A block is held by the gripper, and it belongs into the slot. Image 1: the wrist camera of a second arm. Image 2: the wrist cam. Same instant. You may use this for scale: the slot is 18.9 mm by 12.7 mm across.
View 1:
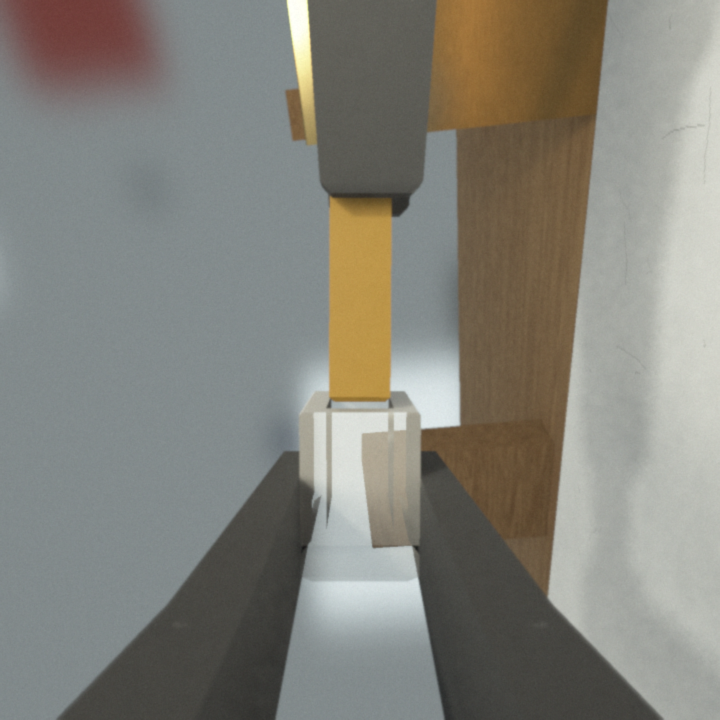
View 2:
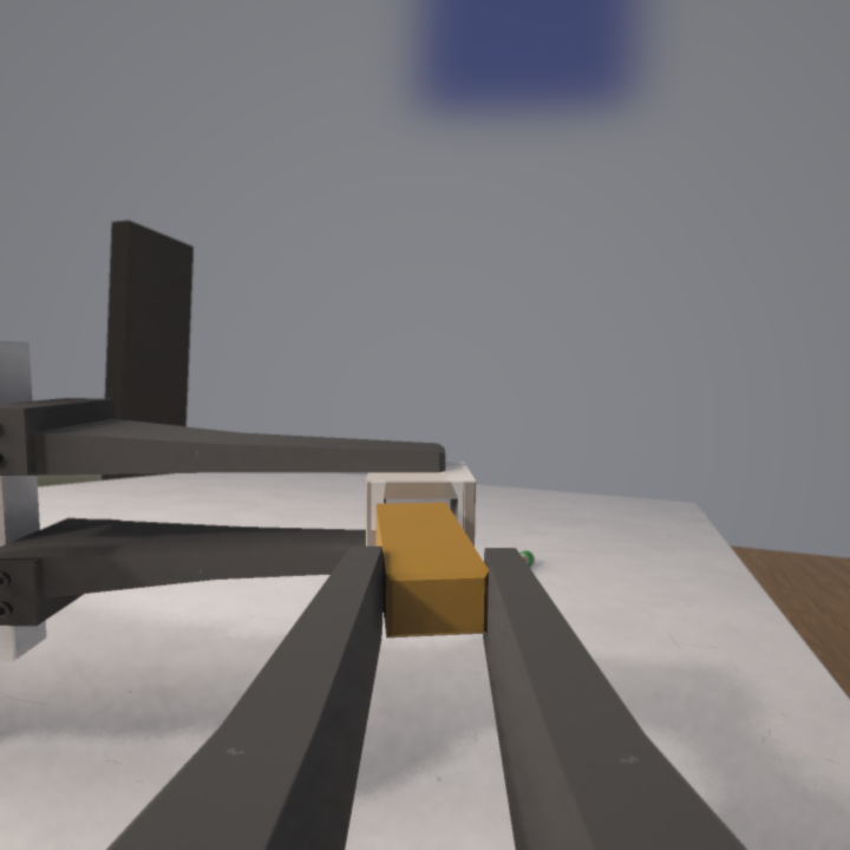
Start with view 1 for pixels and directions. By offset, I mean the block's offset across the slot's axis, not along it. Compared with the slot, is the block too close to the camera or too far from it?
Too close
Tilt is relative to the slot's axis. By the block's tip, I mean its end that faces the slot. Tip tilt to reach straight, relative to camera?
4° away from the camera.
